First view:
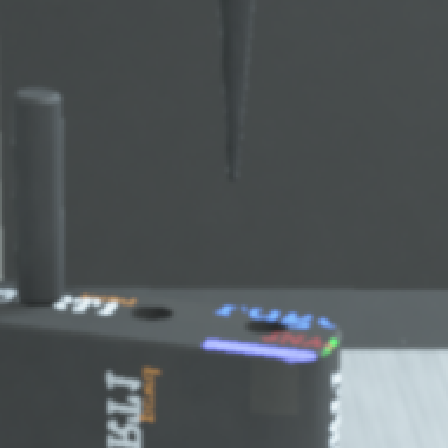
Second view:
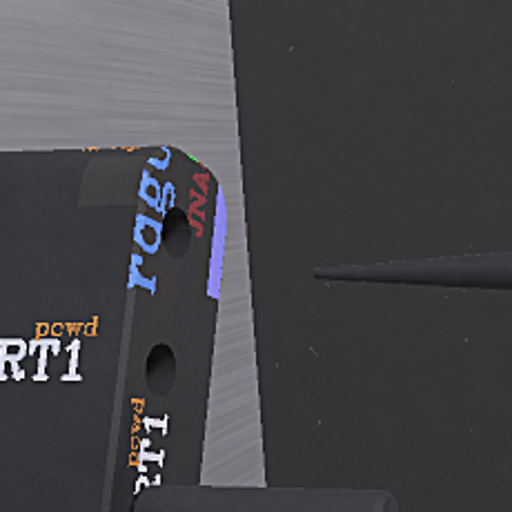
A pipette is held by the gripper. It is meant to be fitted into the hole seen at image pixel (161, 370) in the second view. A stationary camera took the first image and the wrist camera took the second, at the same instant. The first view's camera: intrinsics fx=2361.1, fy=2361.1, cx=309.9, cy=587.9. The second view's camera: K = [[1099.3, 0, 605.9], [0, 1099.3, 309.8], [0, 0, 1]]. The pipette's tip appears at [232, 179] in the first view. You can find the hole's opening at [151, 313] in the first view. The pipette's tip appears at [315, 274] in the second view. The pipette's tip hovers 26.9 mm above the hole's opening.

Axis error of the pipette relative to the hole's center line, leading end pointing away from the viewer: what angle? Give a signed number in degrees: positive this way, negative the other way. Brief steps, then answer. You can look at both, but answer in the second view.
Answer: Leading end at [315, 274]
20 mm back along its center line: [440, 272]
If it were straight, that would be at [437, 272]
The difference has a component of 3.6 px away from the viewer
At about 2.13 px/mm, that's 3.6 / 2.13 = 1.7 mm
Its back end leans asin(1.7 / 20) = 5° that way, so its leading end points toward the viewer
Answer: -5

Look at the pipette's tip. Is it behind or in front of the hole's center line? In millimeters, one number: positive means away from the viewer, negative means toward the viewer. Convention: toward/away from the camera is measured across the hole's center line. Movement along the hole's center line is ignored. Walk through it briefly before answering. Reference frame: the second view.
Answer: The second view: leading end at [315, 274], hole at [161, 370]
The first view: leading end at [232, 179], hole at [151, 313]
Let g be the gap along the axis, d the offset away from the second view's camera, and s the offset downward in the second view
s ≈ -15.2 mm
In the second view it looks 22.0 mm out along the axis: 0.85 g + 0.53 d + 0.02 s = 22.0
In the first view it looks 25.1 mm out along the axis: 0.95 g - 0.32 d + 0.04 s = 25.1
Solving: g = 26.8 mm, d = -0.9 mm
Answer: -0.9

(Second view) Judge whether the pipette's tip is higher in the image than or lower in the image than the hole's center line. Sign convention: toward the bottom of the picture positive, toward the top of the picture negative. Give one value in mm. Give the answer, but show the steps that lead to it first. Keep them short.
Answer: Leading end at [315, 274], hole at [161, 370]
Gap along the axis ≈ 26.9 mm
Pushed straight in, it lands at [158, 275]
Its miss has a component of 94.1 px toward the top of the picture
Scale that way ≈ 6.2 px/mm
Offset = 94.1 / 6.2 = 15.2 mm
Answer: -15.2

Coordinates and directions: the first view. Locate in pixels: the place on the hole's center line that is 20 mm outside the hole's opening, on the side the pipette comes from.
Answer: [152, 212]

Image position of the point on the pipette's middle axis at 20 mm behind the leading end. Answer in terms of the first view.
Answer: [234, 75]

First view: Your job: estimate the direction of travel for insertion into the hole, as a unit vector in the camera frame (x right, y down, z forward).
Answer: [-0.03, 0.91, 0.42]

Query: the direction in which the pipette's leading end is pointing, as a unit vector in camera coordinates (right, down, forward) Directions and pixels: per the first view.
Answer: [-0.03, 0.87, 0.50]

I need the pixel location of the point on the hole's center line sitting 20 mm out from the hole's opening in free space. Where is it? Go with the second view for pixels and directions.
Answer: [276, 370]

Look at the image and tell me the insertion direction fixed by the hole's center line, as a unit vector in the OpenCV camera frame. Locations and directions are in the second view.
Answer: [-0.98, 0.01, 0.18]

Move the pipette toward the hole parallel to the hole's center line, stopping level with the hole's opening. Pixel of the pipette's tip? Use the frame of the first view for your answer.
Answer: [230, 316]
